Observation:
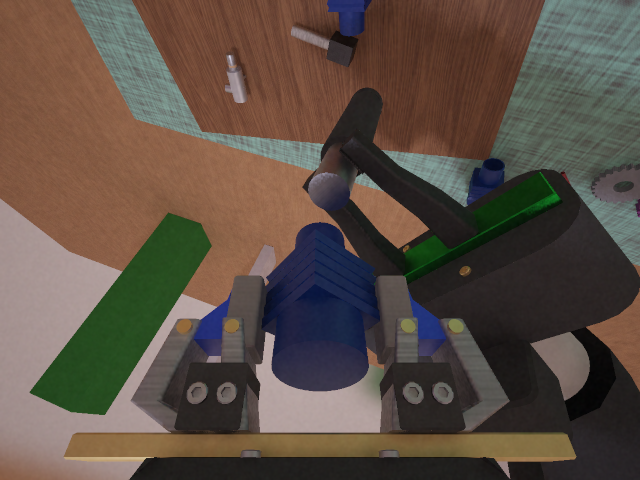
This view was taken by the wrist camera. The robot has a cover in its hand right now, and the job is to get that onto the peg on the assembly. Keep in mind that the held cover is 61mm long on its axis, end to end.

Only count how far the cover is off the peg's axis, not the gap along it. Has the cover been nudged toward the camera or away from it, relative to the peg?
Away from it

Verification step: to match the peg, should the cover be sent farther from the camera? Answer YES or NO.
NO

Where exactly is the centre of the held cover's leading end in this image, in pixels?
[319, 241]

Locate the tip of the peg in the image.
[328, 192]

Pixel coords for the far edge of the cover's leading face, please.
[313, 258]

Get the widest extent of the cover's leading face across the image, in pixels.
48 px

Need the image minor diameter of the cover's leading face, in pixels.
38 px

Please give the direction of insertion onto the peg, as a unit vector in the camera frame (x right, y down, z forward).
[0.23, -0.60, 0.77]

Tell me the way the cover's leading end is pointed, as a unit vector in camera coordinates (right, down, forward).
[0.00, -0.63, 0.78]

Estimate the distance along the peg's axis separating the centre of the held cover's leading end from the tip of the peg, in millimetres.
4 mm

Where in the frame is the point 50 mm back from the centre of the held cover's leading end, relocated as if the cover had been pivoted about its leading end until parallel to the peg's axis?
[285, 331]

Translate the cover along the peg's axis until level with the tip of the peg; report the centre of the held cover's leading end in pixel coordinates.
[321, 236]
